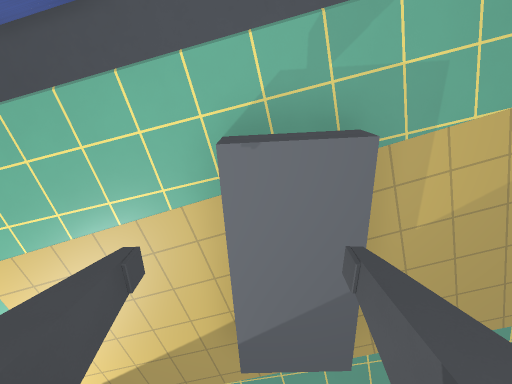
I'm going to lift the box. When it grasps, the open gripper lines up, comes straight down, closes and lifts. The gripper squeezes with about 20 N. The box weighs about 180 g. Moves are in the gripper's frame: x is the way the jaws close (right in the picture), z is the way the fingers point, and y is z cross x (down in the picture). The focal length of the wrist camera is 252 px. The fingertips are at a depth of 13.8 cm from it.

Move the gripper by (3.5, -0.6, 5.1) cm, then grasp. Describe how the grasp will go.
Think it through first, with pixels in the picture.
Open fingertips: (219, 210) and (371, 209)
Their height above the table: 2.6 cm
Way in: clear.
The fingers overlap it by 0.6 cm from their tips.
Width at the pads: 10.3 cm
Once gripped, the pads press on it head-on.
Weight: about 180 g
Center of mass: (293, 265), 5.7 cm horizontally from the middle of where it's gripped
The pads can hold that.
Answer: It's held firmly, and lifts cleanly.
